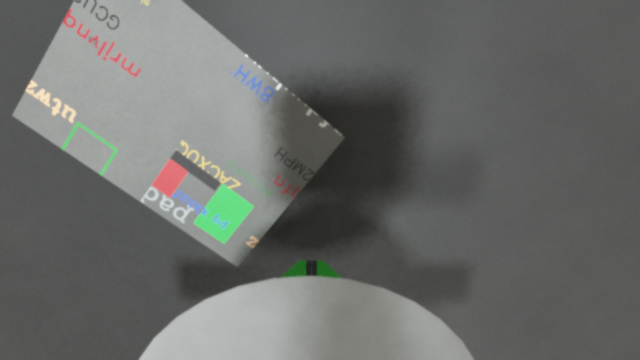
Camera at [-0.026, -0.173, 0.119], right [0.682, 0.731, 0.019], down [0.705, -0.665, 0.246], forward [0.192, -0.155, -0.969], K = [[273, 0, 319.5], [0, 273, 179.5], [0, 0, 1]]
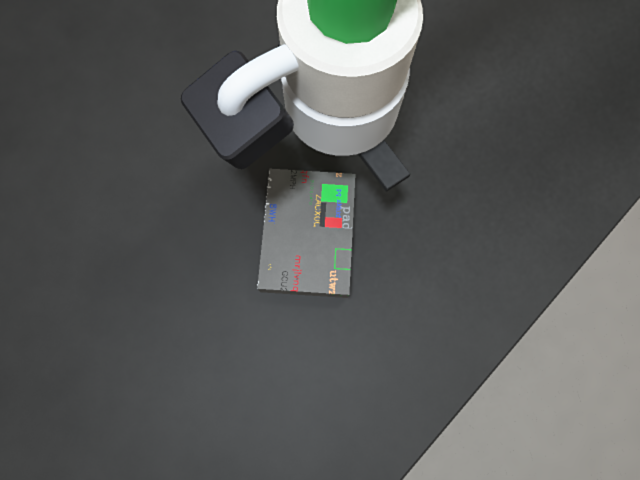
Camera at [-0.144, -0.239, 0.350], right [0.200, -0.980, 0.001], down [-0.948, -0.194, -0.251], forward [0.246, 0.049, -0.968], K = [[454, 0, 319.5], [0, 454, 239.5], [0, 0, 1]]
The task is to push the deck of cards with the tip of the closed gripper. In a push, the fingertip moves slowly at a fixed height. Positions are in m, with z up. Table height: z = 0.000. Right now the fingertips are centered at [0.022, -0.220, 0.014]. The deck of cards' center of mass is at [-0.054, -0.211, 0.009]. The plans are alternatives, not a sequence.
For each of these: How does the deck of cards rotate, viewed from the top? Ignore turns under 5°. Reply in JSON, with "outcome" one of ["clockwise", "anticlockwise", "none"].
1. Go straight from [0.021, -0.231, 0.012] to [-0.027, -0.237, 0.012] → {"outcome": "clockwise"}
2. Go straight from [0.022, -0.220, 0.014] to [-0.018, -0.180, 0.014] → {"outcome": "anticlockwise"}
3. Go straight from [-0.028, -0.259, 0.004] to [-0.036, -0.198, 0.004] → {"outcome": "anticlockwise"}
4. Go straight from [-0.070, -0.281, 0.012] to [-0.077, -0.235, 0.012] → {"outcome": "clockwise"}
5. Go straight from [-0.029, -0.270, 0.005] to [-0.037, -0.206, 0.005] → {"outcome": "anticlockwise"}
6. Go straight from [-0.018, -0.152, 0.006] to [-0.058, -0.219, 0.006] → {"outcome": "clockwise"}
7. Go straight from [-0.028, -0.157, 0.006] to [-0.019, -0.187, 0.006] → {"outcome": "clockwise"}
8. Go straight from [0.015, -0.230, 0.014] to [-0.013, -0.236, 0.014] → {"outcome": "clockwise"}
